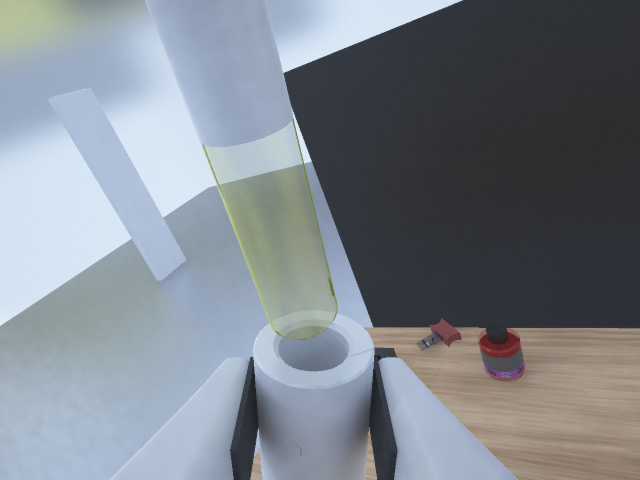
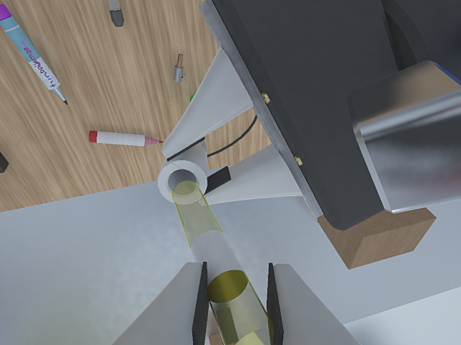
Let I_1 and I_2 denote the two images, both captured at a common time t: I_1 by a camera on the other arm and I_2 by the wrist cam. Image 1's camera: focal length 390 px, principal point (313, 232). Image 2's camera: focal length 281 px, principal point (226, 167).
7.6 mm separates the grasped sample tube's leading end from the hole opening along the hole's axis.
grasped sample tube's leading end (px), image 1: (304, 315)
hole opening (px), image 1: (313, 342)
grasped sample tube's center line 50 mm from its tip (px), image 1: (217, 32)
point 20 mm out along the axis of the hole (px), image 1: (313, 253)
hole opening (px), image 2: (182, 183)
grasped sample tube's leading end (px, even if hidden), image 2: (185, 192)
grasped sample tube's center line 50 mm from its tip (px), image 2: (220, 269)
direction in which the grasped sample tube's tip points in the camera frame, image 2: [-0.34, -0.43, 0.83]
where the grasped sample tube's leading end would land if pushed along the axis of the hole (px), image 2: (186, 184)
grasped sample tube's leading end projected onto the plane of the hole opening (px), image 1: (304, 347)

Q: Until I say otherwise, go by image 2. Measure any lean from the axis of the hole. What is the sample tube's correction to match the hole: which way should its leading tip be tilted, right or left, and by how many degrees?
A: Right, 17 degrees

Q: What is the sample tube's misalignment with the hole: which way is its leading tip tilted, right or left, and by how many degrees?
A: Left, 17 degrees

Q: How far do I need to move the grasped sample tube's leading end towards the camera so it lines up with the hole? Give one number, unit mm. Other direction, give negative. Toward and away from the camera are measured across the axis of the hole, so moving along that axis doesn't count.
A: 0.4

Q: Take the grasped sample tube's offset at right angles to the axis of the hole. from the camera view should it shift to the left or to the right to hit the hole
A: to the left

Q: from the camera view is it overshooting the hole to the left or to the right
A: to the right

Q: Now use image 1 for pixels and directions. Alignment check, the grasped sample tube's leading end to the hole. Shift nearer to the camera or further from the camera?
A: further

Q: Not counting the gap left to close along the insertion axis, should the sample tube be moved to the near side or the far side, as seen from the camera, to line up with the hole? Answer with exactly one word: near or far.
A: far
